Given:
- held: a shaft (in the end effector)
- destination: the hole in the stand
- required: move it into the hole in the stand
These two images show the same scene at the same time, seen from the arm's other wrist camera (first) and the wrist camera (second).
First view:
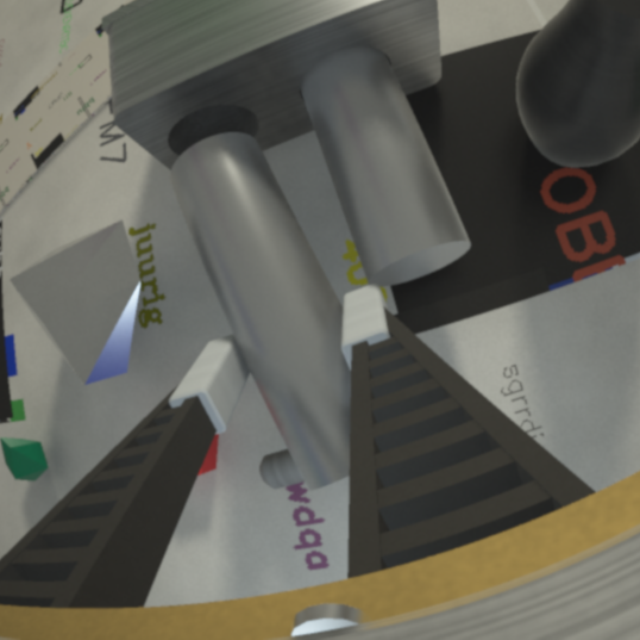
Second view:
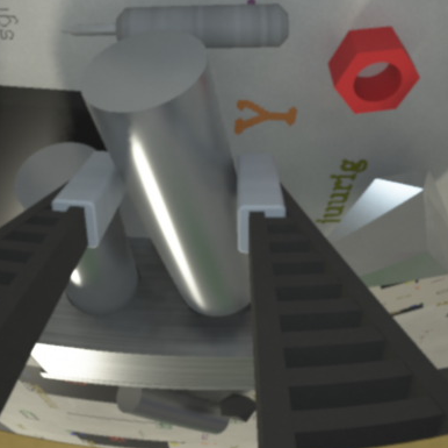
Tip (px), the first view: [215, 165]
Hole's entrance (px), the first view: [213, 134]
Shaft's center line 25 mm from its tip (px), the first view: [249, 241]
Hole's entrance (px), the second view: [220, 285]
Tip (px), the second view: [220, 279]
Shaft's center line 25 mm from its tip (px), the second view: [203, 237]
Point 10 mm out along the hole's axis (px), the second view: [219, 271]
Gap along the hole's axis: 13 mm
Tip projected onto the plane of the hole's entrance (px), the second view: [220, 296]
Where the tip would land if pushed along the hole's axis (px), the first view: [207, 127]

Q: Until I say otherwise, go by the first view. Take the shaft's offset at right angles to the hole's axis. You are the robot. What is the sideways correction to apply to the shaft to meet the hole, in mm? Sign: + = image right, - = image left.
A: +2 mm

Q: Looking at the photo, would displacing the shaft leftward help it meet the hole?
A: No

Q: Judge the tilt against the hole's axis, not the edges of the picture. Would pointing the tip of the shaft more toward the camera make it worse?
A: No

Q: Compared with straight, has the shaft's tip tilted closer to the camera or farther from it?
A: Farther from the camera.

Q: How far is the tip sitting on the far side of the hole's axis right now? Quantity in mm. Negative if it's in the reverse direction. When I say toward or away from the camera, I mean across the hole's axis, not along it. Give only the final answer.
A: -4

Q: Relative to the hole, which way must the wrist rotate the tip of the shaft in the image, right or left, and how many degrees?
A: Right, 9.0 degrees
